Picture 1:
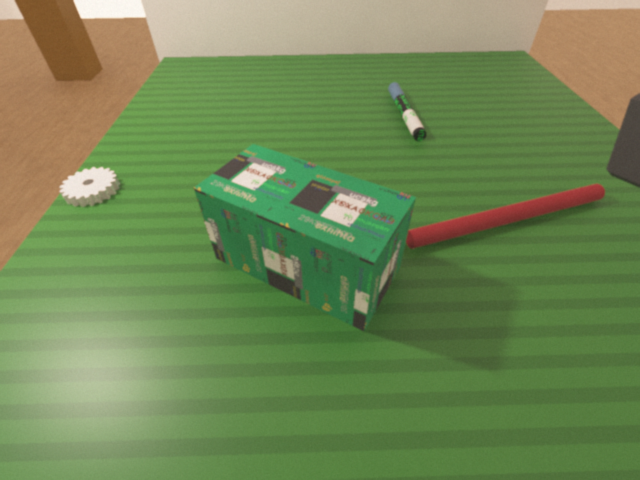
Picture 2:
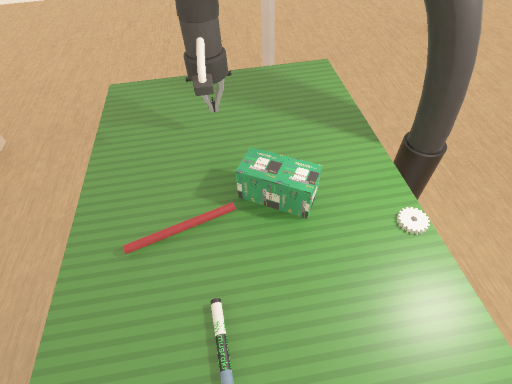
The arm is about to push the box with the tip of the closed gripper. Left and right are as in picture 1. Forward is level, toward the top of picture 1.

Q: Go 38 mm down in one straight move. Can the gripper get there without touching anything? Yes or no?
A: Yes
